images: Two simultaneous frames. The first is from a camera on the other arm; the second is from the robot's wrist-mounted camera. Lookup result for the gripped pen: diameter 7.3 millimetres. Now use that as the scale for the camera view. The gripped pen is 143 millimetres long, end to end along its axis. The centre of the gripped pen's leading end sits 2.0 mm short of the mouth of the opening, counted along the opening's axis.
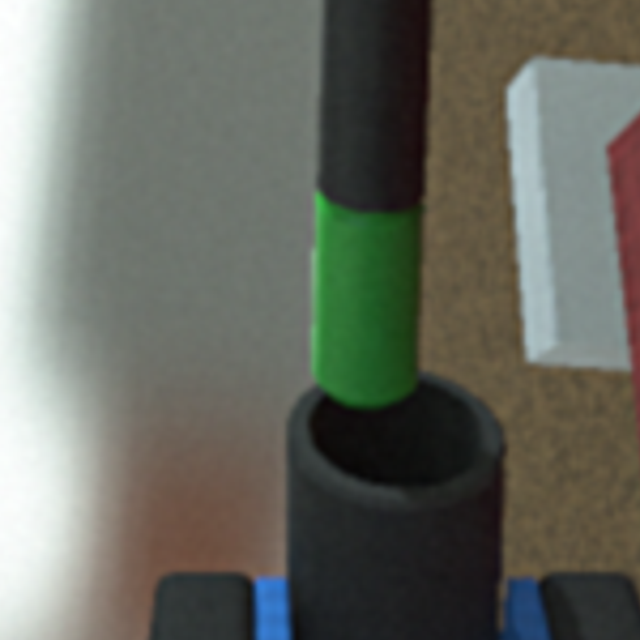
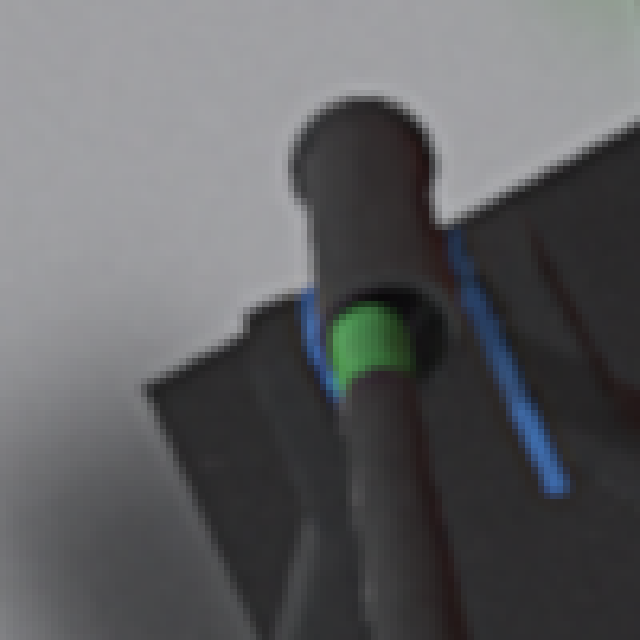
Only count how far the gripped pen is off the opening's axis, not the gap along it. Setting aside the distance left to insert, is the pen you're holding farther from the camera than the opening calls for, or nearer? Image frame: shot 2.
Nearer
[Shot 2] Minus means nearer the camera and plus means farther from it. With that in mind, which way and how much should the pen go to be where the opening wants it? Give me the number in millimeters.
+1.4 mm
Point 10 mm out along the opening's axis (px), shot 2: (399, 383)
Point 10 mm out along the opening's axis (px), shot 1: (398, 291)
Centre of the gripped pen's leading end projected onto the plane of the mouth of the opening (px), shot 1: (364, 410)
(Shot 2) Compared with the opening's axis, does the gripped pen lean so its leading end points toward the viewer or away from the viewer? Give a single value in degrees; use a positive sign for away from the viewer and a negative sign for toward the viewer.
+1
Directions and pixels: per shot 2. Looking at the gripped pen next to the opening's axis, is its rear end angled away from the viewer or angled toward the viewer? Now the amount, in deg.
Toward, 1°
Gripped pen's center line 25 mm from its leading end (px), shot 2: (388, 453)
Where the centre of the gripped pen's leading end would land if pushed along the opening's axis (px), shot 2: (366, 329)
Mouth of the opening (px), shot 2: (392, 338)
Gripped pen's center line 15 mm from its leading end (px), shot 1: (371, 176)
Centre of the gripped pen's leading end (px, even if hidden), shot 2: (367, 338)
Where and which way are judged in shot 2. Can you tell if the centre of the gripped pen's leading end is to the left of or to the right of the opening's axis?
Left
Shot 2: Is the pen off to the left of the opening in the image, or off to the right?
It's off to the left.
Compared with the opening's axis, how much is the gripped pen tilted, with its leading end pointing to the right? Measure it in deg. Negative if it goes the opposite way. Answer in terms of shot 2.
-1
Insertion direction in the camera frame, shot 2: [-0.07, -0.34, 0.94]
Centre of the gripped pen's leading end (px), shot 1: (364, 383)
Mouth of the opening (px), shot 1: (395, 428)
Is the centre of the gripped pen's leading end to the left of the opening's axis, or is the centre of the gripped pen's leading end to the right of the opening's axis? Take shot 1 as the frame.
Left
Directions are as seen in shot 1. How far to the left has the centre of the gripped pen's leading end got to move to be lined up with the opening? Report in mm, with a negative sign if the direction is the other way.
-2.1
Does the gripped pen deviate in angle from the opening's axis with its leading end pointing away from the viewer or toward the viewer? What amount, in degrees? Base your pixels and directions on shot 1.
Toward, 1°
